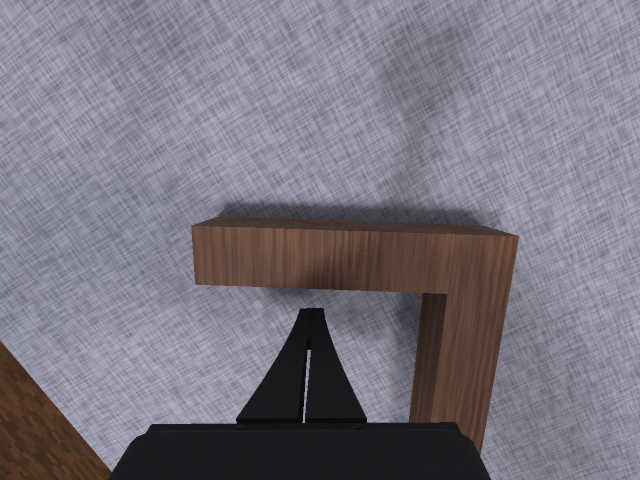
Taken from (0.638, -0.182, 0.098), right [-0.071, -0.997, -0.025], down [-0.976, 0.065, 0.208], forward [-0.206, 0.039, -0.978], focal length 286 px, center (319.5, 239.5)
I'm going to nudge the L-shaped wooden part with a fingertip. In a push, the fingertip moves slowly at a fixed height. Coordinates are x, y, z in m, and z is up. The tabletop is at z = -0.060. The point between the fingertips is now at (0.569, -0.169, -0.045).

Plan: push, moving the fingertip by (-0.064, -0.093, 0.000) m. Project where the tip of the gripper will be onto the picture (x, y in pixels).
(483, 406)

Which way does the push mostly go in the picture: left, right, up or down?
right

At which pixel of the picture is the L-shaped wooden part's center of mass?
(395, 311)

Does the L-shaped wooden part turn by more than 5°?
Yes

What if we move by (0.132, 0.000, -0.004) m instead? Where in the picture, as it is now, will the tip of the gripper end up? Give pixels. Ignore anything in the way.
(290, 40)
